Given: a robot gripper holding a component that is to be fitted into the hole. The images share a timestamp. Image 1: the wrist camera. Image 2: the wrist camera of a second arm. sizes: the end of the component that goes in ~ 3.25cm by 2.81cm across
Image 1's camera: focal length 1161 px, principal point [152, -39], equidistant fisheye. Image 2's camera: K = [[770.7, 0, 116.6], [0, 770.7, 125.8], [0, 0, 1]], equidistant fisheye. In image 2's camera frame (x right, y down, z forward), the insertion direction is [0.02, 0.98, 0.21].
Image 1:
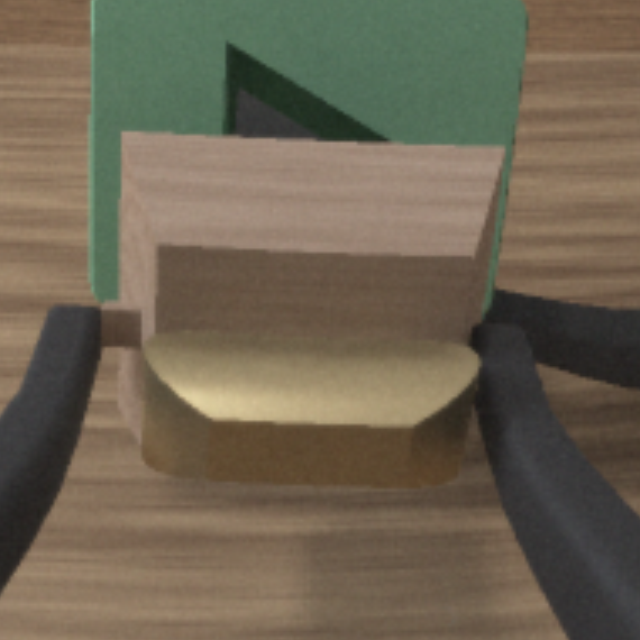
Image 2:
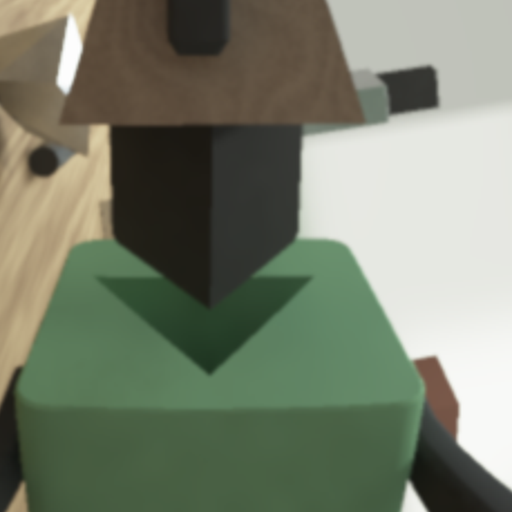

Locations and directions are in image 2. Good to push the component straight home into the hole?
Yes. It's lined up and straight, so slide it straight in.
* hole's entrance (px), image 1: [299, 173]
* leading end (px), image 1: [300, 194]
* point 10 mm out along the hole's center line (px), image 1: [300, 202]
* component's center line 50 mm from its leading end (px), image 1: [307, 394]
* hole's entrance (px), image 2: [206, 304]
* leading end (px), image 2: [206, 262]
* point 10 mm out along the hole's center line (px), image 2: [207, 248]
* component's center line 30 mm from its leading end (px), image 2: [207, 76]
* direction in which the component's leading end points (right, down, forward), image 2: [0.02, 0.98, 0.21]
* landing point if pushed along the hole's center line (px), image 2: [206, 304]
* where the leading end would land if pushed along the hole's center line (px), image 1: [299, 173]
